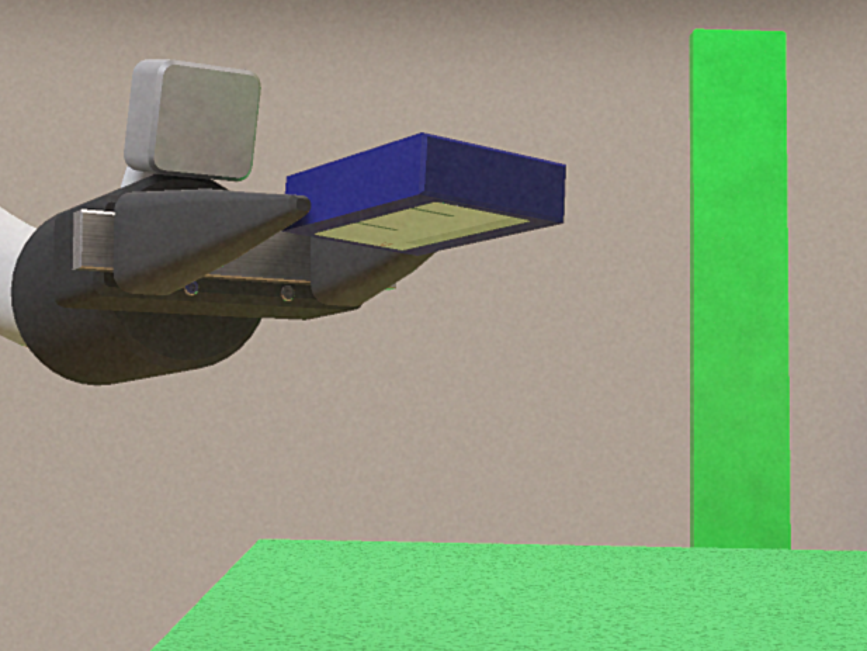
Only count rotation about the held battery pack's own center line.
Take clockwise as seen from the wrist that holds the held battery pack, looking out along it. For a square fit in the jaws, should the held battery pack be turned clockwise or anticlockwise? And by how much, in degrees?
5 degrees clockwise
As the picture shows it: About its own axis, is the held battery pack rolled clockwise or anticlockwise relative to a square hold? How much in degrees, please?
5 degrees clockwise
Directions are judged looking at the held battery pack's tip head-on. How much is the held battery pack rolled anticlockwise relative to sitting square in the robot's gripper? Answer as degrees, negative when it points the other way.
-5
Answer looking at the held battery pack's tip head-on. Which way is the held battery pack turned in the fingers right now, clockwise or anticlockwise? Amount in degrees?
5 degrees clockwise
